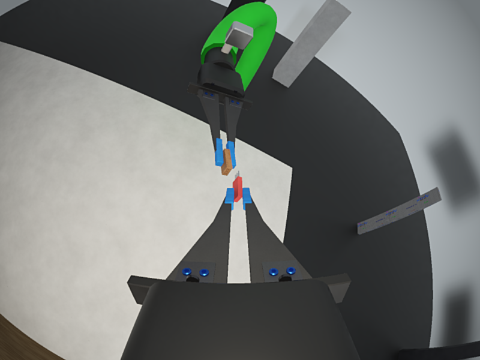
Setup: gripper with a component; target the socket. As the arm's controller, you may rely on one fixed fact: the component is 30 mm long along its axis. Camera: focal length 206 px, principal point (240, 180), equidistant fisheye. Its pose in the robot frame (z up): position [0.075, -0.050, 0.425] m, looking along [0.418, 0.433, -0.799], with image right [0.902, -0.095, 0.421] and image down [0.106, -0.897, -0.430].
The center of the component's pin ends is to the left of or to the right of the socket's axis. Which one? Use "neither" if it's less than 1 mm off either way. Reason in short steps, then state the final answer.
Tip at (237, 172), socket at (227, 172)
Gap along the axis ≈ 0.2 mm
Pushed straight in, it lands at (237, 172)
Its miss has a component of 9.8 px right
Scale that way ≈ 1.02 px/mm
Offset = 9.8 / 1.02 = 9.6 mm
Final answer: Right
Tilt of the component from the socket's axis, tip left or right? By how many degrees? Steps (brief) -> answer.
Tip at (237, 172)
30 mm back along its center line: (237, 199)
If it were straight, that would be at (241, 200)
The difference has a component of 3.8 px left
At about 1.1 px/mm, that's 3.8 / 1.1 = 3.5 mm
Its back end leans asin(3.5 / 30) = 7° that way, so its tip points right
Final answer: 7° right
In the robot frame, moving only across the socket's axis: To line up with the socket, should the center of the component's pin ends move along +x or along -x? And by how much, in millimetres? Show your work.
Move right ≈ -9.6 mm, along [0.89, 0.05, 0.45]
Move to the far side ≈ -3.9 mm, along [0.46, -0.10, -0.88]
x: -9.6 × 0.89 + -3.9 × 0.46 = -10.3 mm
Final answer: 10.3 mm -x
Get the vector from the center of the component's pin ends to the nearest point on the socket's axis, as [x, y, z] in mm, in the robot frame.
[-10.3, -0.1, -0.9]
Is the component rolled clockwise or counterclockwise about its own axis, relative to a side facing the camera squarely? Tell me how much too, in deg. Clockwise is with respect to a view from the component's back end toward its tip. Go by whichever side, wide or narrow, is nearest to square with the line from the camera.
Can't tell exactly from this view: probably between 40° clockwise and 10° counterclockwise. A closer look or another angle would help.
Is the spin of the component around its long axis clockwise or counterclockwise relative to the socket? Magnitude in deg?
Can't tell exactly from this view: somewhere between 11° clockwise and 39° counterclockwise. A closer look or another angle would help.
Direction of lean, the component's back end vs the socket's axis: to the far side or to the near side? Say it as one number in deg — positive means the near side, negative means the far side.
4
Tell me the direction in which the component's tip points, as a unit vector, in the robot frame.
[0.13, 0.98, -0.12]
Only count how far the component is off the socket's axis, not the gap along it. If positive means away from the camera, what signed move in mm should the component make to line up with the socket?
-3.9 mm
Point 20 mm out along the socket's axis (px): (229, 189)
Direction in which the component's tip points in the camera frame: [-0.02, -0.82, 0.57]
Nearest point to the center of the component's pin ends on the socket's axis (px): (227, 172)
